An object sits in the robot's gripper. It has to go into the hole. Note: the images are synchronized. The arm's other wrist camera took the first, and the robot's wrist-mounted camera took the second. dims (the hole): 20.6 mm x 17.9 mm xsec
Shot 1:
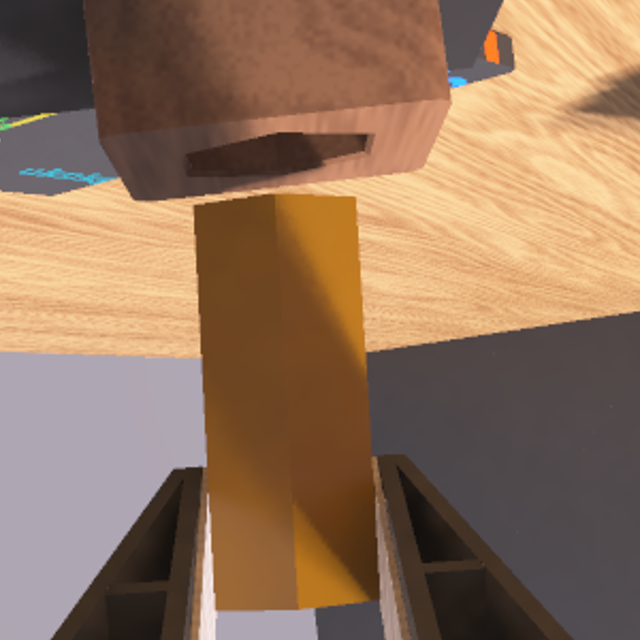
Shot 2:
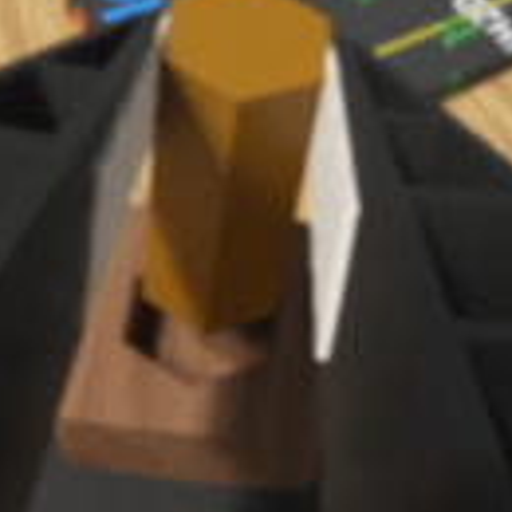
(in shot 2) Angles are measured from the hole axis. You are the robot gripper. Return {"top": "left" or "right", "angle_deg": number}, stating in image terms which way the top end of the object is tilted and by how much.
{"top": "right", "angle_deg": 4}
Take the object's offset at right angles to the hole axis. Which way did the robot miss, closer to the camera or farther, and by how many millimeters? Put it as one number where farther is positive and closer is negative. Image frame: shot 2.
+2.7 mm
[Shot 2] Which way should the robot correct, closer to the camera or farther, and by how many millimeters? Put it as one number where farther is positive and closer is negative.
-2.7 mm
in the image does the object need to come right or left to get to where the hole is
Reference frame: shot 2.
left
